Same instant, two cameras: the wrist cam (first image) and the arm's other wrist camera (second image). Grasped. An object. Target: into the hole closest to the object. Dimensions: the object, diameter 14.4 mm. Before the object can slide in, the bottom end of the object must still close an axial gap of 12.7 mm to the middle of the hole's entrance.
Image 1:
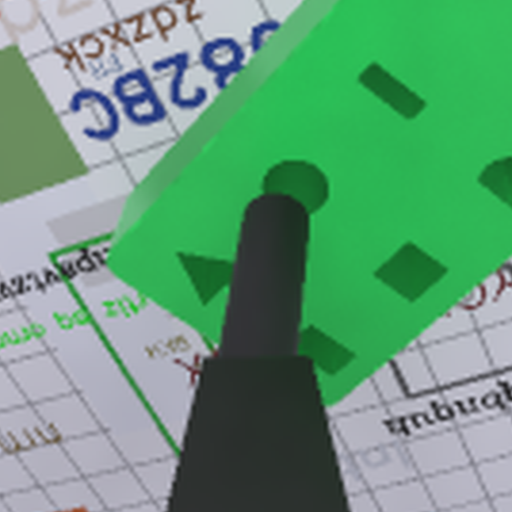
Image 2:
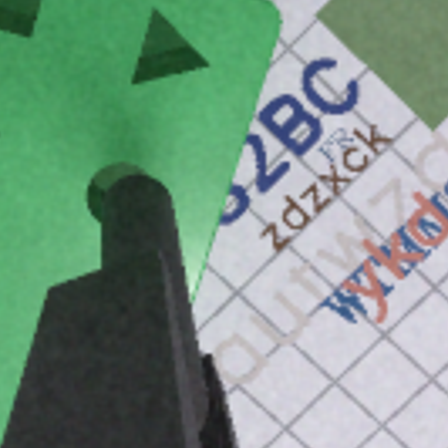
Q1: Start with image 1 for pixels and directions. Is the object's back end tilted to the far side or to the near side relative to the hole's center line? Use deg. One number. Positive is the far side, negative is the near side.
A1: 0
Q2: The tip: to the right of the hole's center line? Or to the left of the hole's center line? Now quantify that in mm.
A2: Left, 3.3 mm
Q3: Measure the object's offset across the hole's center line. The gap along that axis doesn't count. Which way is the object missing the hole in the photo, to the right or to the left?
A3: It's missing it to the left.
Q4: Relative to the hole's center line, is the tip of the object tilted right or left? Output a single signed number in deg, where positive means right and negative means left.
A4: 0
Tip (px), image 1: (276, 221)
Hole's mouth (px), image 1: (295, 188)
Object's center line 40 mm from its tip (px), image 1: (259, 343)
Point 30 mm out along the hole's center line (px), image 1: (286, 268)
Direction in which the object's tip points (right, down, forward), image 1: [0.09, -0.50, 0.86]
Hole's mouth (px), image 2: (121, 196)
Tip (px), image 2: (137, 208)
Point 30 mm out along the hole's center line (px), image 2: (124, 249)
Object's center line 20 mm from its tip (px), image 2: (140, 245)
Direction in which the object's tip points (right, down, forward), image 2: [-0.03, -0.19, 0.98]
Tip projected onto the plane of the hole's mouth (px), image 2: (135, 188)
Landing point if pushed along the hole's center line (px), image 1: (280, 189)
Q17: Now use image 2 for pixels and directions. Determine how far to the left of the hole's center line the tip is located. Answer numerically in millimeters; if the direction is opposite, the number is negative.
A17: -3.0
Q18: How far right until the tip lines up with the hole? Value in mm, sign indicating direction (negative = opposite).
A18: -3.0
